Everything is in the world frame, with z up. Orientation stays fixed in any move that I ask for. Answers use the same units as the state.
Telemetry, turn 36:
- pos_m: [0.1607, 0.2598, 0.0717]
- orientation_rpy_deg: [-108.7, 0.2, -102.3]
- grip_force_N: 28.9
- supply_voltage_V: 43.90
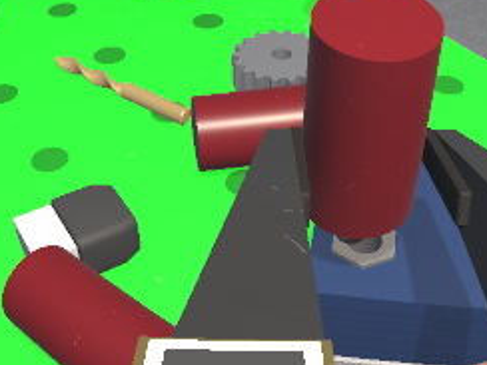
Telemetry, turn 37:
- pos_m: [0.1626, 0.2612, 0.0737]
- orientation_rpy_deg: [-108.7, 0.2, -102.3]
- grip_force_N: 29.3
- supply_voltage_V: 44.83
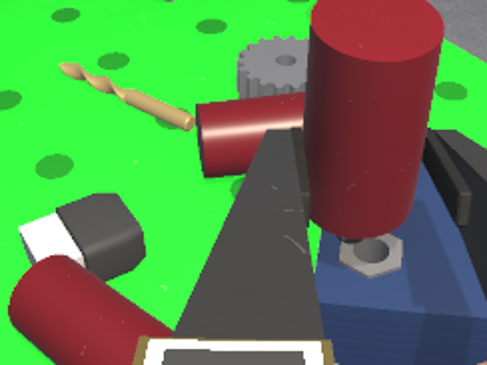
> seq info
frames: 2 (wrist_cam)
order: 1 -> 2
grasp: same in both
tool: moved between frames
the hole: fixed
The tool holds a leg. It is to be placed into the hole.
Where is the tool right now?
[0.1626, 0.2612, 0.0737]

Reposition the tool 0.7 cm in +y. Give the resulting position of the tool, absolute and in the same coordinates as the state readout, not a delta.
[0.1626, 0.2682, 0.0737]

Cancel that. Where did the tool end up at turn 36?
[0.1607, 0.2598, 0.0717]
